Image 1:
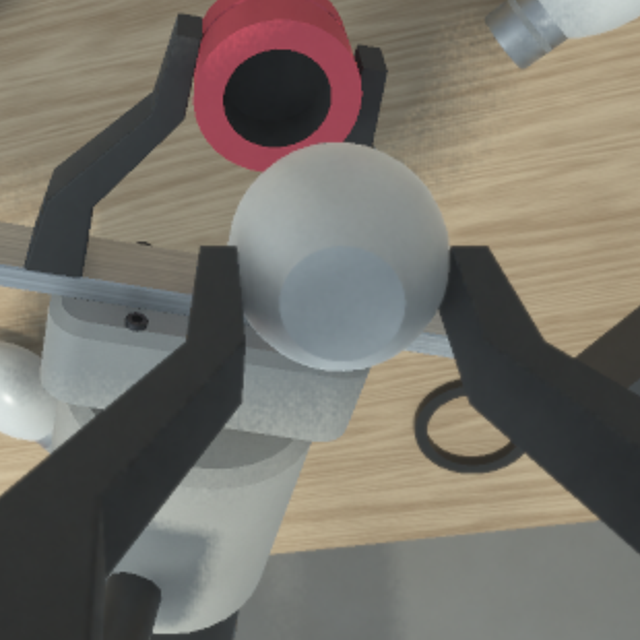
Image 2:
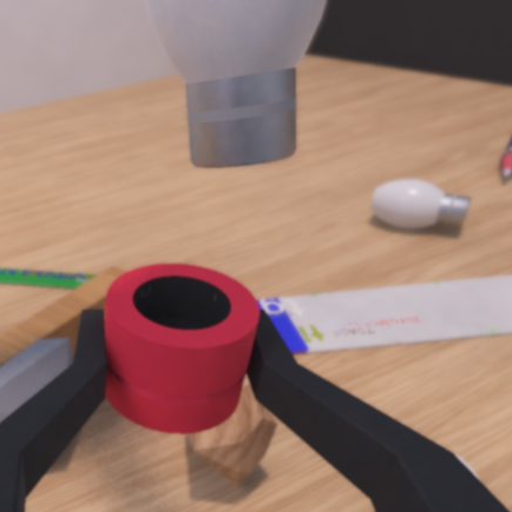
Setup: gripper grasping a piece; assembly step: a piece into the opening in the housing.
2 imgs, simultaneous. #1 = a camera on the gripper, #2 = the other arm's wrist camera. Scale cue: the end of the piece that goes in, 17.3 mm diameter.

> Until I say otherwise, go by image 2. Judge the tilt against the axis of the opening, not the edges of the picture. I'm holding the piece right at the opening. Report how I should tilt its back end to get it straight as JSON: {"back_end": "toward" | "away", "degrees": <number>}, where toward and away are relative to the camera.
{"back_end": "toward", "degrees": 12}

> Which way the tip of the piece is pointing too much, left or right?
It points too much to the right.

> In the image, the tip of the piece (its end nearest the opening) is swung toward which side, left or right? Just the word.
right

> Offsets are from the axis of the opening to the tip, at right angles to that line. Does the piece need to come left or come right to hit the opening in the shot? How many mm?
Left, 6.9 mm

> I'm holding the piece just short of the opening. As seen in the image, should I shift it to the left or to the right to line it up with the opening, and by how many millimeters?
To the left, 6.9 mm

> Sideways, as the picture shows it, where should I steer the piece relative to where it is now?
Further left
